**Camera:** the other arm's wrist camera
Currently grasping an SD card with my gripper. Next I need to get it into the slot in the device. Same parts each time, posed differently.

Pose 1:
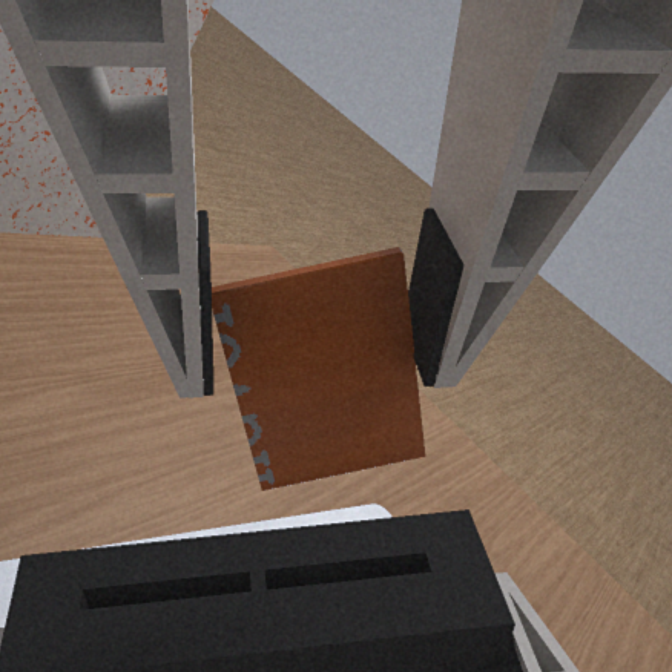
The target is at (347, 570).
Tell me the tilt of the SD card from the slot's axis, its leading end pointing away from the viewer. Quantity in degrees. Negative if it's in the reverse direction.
-6
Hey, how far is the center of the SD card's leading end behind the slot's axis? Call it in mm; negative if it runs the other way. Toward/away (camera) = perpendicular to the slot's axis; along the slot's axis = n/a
5
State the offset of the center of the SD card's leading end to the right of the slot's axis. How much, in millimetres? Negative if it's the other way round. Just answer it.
-1
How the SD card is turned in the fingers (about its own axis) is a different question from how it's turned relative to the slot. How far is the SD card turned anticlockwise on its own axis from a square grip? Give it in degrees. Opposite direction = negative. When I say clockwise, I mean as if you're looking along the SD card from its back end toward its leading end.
-1
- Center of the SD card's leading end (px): (342, 470)
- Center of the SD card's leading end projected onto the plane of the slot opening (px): (339, 544)

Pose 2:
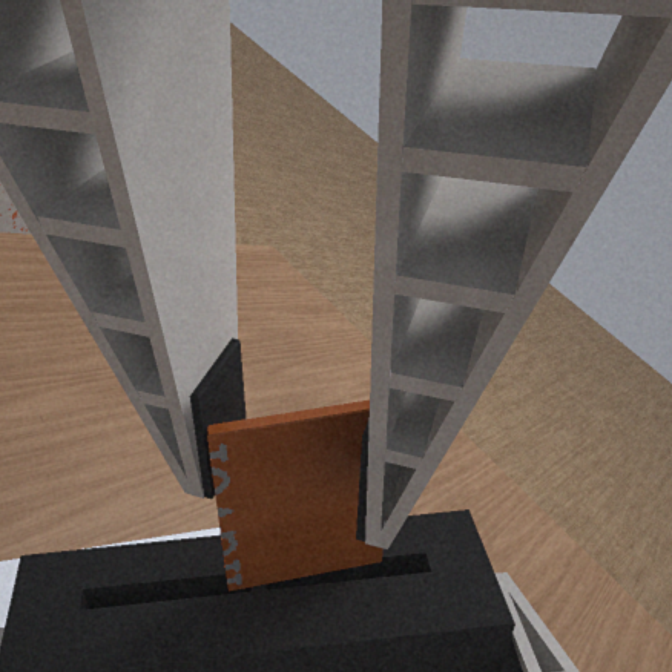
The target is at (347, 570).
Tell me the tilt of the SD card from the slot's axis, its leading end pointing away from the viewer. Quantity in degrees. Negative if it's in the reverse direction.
-1
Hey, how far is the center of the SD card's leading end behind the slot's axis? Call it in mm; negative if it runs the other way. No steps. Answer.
-1
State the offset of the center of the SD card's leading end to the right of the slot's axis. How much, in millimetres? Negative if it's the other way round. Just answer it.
-7
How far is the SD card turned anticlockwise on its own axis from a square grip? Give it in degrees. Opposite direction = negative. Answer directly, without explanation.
32
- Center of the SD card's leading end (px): (304, 571)
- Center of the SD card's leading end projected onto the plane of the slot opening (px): (304, 572)

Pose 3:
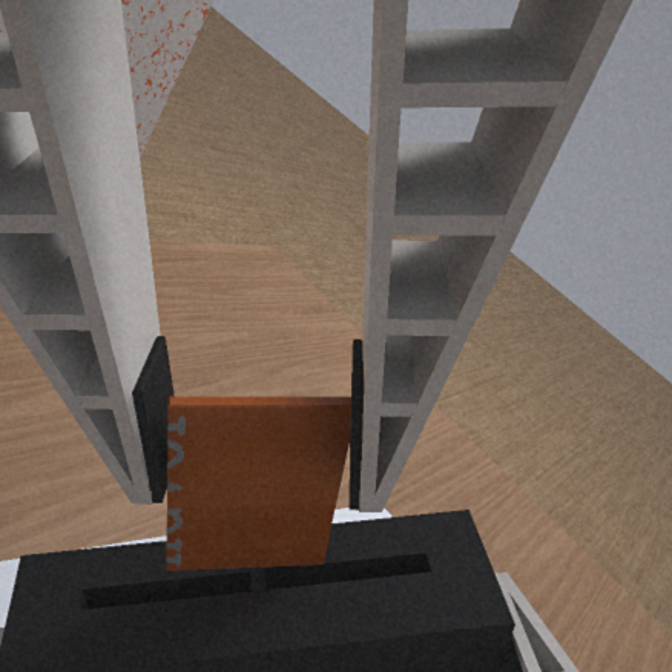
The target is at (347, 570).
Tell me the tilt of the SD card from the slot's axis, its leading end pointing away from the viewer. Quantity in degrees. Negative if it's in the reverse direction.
-2
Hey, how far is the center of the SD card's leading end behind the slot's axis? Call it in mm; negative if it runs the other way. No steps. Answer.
1
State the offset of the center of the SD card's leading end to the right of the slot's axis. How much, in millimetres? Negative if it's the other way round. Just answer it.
-16
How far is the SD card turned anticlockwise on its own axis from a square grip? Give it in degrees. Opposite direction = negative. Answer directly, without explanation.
12
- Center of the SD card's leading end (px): (245, 562)
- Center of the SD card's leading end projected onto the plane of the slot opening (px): (246, 569)

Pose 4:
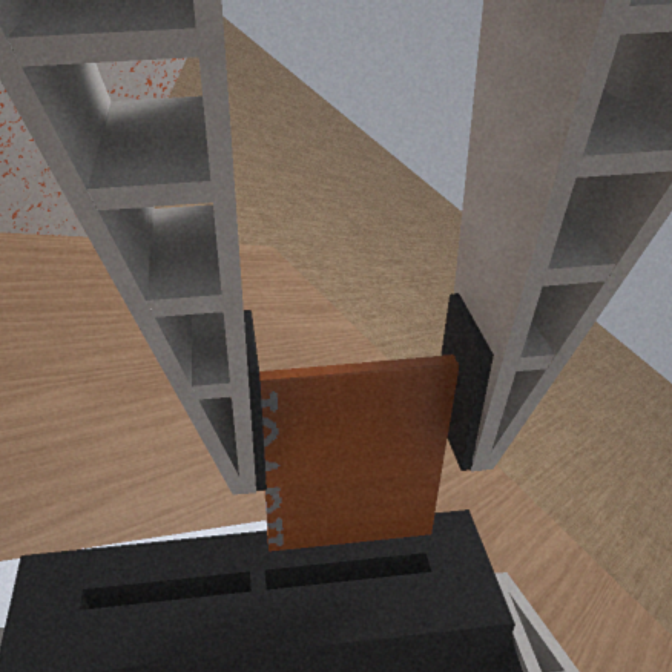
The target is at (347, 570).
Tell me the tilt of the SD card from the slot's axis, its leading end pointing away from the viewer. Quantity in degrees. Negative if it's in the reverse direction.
0
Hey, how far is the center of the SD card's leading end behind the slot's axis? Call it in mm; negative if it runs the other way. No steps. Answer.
0
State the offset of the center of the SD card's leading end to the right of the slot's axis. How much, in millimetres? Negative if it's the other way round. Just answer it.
0
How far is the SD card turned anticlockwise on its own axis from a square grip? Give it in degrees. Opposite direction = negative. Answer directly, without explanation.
0
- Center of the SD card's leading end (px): (349, 537)
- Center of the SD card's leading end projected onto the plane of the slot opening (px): (347, 570)

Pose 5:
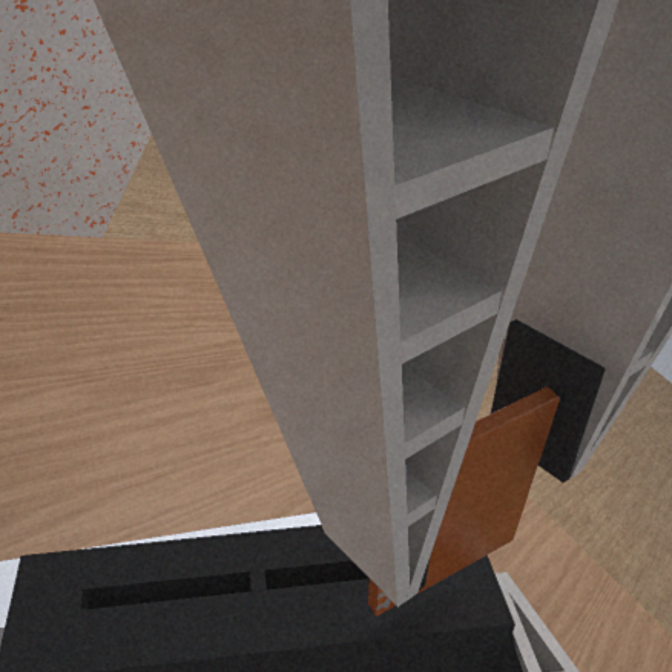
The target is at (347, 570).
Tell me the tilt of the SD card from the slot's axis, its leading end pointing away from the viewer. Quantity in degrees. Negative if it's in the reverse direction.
7
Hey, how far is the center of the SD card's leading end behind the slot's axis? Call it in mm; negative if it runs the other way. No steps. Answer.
-1
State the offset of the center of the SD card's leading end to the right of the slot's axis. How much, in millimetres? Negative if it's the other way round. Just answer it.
14
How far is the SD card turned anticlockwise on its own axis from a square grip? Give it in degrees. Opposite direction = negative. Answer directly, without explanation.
-9
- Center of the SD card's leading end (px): (442, 572)
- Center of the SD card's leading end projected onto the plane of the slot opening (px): (438, 593)

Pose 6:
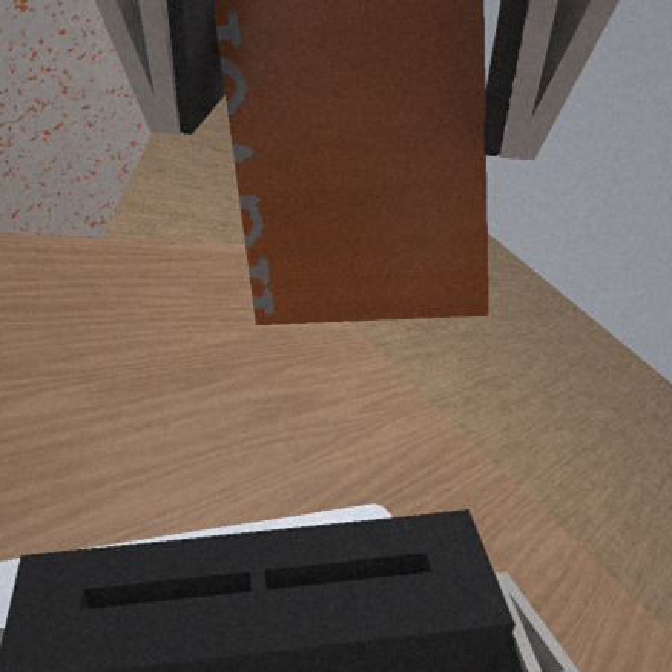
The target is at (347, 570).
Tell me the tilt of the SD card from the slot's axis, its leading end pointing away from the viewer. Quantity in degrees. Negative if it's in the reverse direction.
-18
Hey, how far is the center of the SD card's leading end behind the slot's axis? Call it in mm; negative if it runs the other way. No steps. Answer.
-5
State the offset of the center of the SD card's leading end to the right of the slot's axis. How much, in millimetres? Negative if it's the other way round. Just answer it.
1
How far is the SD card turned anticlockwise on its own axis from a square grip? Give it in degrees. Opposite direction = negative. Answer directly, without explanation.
-2
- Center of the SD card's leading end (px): (368, 318)
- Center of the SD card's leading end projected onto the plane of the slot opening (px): (352, 598)

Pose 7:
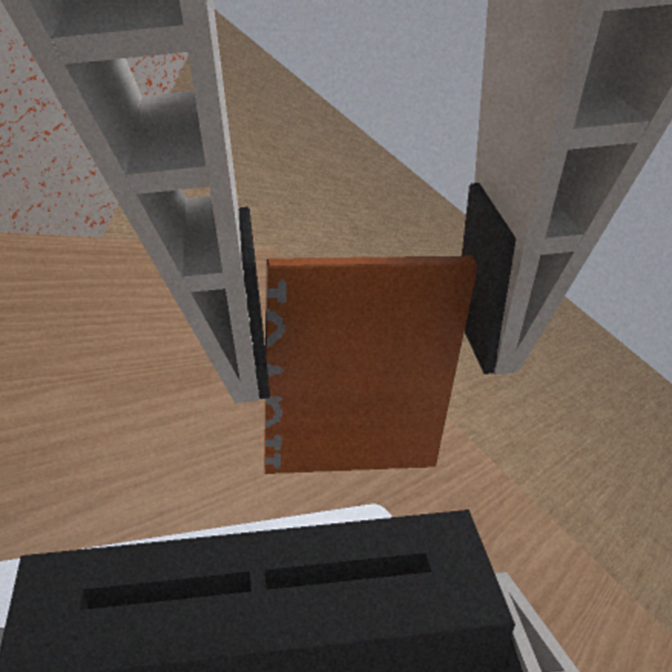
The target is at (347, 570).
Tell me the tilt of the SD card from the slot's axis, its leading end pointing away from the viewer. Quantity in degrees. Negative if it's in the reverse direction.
-3
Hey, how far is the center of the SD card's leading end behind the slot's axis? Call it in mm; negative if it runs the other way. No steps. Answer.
3
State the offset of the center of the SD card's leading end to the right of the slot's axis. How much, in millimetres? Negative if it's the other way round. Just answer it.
0
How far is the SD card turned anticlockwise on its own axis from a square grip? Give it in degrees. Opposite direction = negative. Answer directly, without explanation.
0
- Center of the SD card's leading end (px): (349, 466)
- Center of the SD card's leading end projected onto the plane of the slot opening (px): (345, 554)
